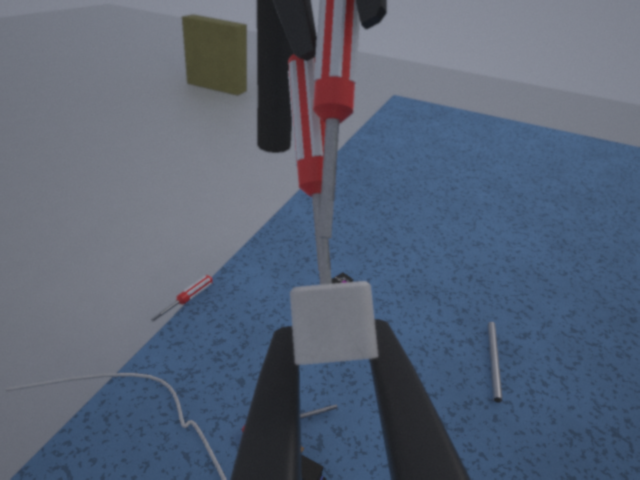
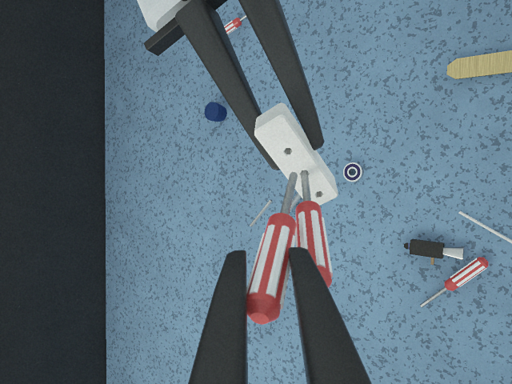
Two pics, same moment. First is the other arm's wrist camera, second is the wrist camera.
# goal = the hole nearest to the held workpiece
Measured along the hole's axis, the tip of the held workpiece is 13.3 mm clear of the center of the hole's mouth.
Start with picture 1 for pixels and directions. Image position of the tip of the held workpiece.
[325, 238]

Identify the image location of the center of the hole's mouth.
[327, 287]

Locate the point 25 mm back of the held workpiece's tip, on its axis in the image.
[331, 146]

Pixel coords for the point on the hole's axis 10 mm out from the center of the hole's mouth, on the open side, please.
[324, 248]

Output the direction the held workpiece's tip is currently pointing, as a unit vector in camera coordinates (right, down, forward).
[-0.06, 0.99, -0.08]

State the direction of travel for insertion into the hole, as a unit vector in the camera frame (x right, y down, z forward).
[0.09, 0.99, -0.14]

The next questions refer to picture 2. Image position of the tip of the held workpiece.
[293, 174]

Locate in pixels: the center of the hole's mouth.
[288, 151]

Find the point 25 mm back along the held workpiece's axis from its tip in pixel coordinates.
[285, 207]

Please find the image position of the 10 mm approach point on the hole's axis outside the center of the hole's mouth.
[288, 161]

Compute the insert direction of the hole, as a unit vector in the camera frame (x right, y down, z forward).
[0.05, -0.57, 0.82]

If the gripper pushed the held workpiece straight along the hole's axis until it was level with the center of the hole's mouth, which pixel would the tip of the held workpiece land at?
[292, 160]

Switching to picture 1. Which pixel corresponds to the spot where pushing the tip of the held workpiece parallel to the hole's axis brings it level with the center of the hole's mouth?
[329, 287]

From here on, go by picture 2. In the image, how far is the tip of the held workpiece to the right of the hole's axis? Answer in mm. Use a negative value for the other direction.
2.1

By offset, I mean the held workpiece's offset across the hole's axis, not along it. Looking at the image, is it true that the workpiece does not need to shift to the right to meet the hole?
Yes

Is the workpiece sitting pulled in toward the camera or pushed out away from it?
Pushed out away from the camera, 5.0 mm.

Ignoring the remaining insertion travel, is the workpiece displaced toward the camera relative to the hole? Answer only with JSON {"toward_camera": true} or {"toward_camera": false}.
{"toward_camera": false}

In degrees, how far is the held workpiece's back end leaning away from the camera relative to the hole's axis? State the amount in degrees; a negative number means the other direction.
1

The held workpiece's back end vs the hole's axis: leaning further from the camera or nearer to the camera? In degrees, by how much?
further, 1°

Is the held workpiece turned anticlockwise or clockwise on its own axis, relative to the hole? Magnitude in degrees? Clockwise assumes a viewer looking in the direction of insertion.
Unclear from this view: probably between 38° clockwise and 5° clockwise. A closer look or another angle would help.
